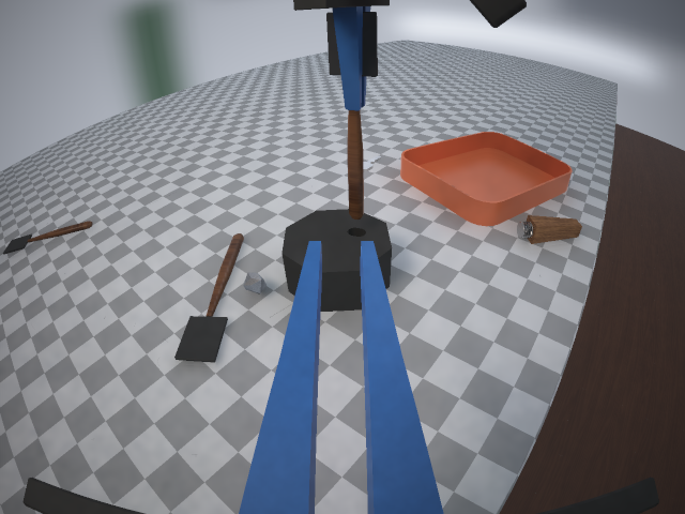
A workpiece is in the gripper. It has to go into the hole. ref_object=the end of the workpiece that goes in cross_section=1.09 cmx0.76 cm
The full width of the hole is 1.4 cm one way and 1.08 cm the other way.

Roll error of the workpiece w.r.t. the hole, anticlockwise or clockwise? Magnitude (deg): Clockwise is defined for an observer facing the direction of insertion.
Can't tell exactly from this view: somewhere between 10.0 degrees clockwise and 20.0 degrees anticlockwise. A closer look or another angle would help.

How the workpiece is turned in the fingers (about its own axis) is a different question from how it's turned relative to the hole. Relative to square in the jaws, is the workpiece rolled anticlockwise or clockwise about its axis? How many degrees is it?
Can't tell exactly from this view: somewhere between 23.0 degrees clockwise and 8.0 degrees anticlockwise. A closer look or another angle would help.

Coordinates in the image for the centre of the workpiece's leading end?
[356, 217]

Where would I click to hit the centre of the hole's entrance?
[356, 232]

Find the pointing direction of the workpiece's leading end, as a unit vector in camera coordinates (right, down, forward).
[0.04, 0.78, 0.63]

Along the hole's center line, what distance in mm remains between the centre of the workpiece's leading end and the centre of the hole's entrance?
12.6 mm

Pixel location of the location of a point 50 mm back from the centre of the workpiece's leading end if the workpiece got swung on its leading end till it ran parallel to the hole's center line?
[355, 154]
